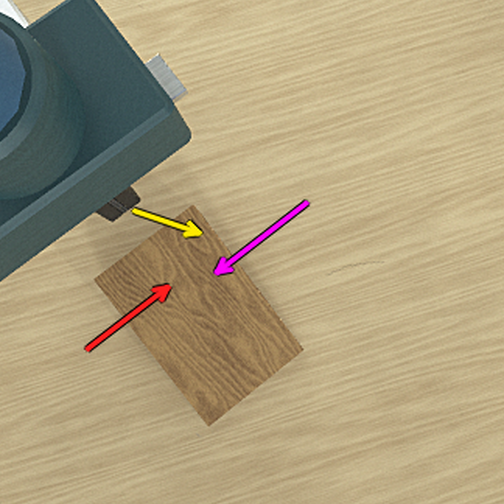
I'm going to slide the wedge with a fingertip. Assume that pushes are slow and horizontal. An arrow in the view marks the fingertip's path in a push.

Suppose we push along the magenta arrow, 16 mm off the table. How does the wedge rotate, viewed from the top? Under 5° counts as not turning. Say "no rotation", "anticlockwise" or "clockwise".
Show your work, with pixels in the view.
The push goes from (306, 203) to (217, 272).
In the view, it goes mostly left.
The center of mass is at (188, 296).
The push's line passes through the center of mass.
Pushing left, through the center of mass, slides it with almost no turn.
Answer: no rotation
